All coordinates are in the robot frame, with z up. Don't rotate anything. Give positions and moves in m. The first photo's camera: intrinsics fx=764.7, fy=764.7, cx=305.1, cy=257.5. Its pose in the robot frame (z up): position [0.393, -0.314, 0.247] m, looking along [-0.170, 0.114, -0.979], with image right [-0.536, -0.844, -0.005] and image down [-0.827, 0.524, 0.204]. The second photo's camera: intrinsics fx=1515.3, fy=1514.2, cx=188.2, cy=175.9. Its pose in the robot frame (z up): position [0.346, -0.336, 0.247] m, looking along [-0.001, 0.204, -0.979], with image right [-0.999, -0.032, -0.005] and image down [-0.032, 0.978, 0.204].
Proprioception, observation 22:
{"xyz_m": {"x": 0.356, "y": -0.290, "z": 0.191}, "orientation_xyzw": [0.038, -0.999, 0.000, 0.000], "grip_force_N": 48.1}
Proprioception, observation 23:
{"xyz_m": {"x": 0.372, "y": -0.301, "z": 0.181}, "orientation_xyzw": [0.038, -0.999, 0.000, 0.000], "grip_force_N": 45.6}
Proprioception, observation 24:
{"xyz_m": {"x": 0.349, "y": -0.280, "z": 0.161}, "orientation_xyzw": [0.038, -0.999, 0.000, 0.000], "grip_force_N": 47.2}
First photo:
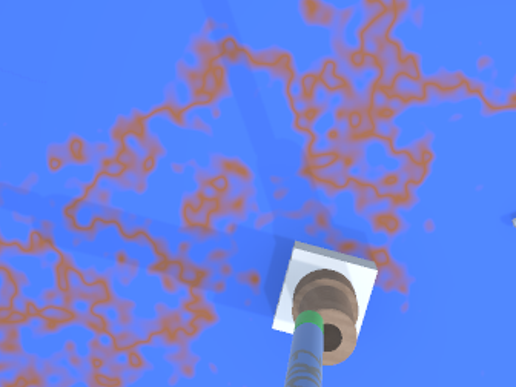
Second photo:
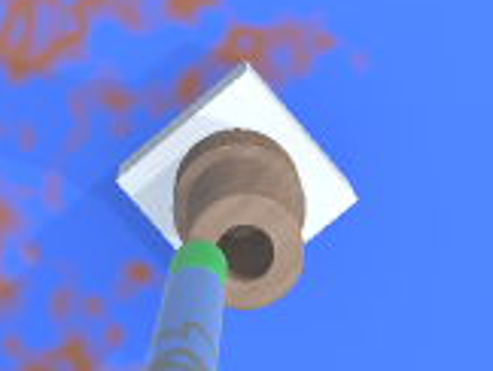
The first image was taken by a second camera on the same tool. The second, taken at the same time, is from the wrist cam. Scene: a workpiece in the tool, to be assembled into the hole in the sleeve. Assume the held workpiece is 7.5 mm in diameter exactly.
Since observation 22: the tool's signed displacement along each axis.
{"x": -0.007, "y": 0.010, "z": -0.030}

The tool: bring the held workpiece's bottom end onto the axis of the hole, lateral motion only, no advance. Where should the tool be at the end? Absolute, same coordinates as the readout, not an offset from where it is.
{"x": 0.343, "y": -0.282, "z": 0.161}

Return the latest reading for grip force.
47.2 N

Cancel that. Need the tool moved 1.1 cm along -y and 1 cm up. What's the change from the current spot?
{"x": 0.000, "y": -0.011, "z": 0.010}
